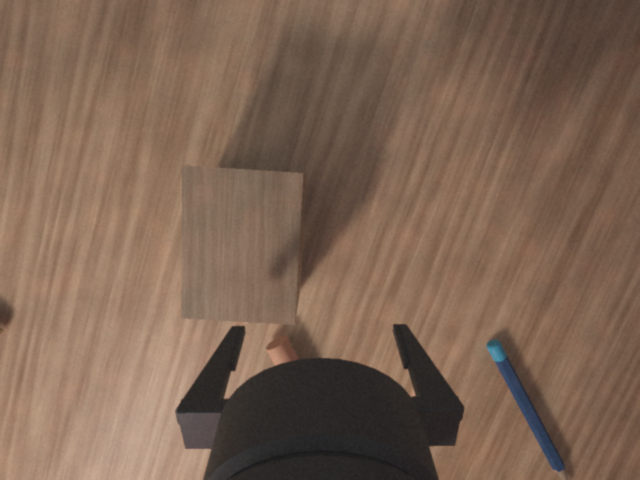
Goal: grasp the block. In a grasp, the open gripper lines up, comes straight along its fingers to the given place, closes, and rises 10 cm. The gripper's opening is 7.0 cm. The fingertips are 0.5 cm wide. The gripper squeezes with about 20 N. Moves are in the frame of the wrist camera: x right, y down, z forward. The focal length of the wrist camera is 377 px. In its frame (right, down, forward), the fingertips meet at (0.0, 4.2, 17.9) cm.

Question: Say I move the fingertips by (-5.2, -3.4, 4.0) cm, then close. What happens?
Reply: A finger hits the block on the way in.
